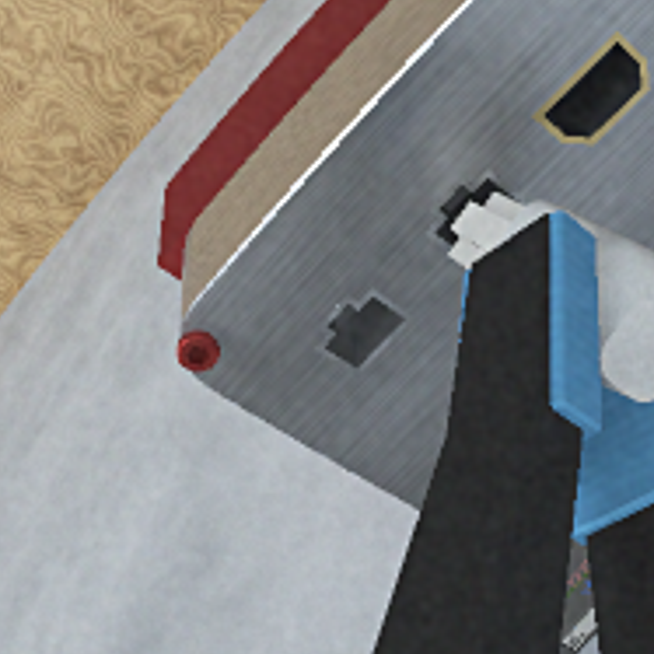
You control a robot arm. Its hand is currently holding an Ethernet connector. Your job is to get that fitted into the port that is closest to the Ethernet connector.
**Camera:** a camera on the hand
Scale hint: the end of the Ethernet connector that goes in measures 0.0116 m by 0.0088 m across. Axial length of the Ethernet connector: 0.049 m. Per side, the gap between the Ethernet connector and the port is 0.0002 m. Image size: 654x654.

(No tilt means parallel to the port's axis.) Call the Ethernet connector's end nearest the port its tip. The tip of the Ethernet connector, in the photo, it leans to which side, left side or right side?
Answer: left
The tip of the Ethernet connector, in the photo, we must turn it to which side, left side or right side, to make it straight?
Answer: right
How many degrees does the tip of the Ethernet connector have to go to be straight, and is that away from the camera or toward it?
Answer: 8°, toward the camera
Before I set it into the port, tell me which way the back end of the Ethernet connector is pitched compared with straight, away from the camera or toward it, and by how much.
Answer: Toward the camera by 8°
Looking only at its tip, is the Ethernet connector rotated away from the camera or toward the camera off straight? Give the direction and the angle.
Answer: Away from the camera, 8°
